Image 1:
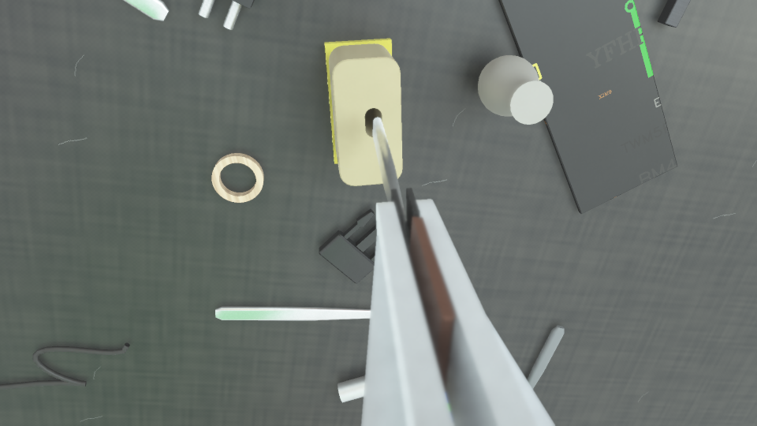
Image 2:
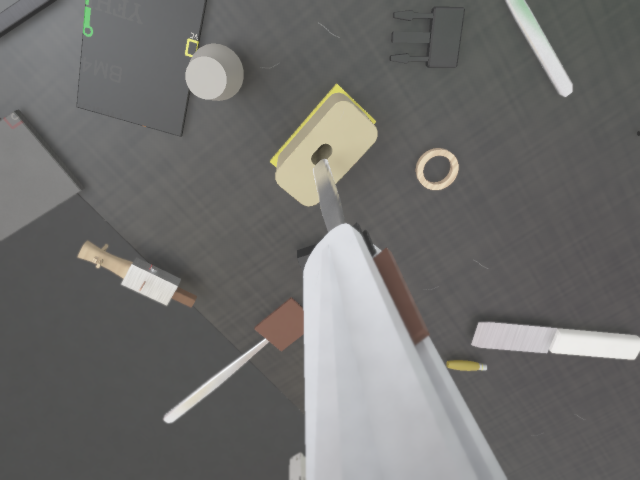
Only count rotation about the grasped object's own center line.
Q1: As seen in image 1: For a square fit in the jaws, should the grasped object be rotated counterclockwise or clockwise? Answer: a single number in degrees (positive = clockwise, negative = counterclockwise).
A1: -5
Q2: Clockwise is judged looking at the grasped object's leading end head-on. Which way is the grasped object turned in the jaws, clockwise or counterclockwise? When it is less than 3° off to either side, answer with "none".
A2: counterclockwise
